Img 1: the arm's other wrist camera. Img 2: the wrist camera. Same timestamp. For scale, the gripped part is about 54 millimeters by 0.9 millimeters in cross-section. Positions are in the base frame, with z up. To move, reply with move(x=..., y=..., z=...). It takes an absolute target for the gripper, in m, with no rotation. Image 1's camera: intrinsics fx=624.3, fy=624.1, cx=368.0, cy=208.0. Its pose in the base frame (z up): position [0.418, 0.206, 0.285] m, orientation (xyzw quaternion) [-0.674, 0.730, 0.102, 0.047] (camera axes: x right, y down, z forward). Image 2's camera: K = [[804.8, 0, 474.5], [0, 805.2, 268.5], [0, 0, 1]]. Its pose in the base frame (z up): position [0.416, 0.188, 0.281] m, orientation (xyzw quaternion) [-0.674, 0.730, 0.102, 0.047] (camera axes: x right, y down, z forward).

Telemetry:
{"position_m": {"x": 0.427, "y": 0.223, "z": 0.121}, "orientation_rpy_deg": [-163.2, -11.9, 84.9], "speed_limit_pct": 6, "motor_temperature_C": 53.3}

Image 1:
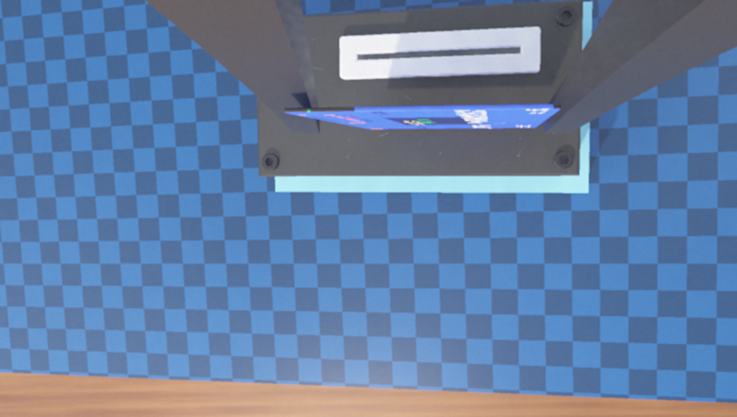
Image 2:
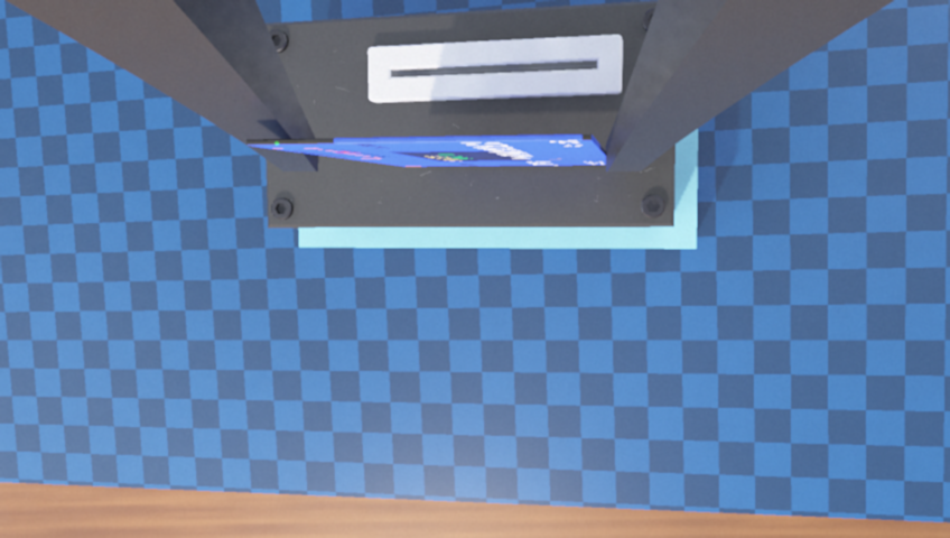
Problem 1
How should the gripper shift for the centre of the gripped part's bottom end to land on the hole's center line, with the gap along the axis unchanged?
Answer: move(x=0.452, y=0.226, z=0.121)

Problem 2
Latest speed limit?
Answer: 6%
